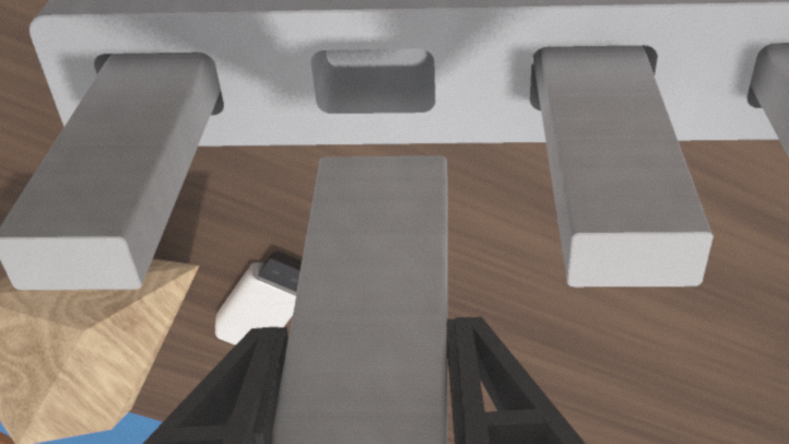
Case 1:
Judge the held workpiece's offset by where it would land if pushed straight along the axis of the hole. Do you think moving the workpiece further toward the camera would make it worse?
Yes
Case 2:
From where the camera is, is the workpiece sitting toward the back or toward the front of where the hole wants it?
front
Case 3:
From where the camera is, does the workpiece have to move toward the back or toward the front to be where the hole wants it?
back
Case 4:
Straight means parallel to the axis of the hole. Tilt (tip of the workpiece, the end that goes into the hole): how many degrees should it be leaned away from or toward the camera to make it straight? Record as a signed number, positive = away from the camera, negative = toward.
4.4°
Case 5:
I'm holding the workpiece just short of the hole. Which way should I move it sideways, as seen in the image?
Left.
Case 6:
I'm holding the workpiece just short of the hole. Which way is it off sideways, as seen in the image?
Right.
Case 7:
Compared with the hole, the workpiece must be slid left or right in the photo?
Left
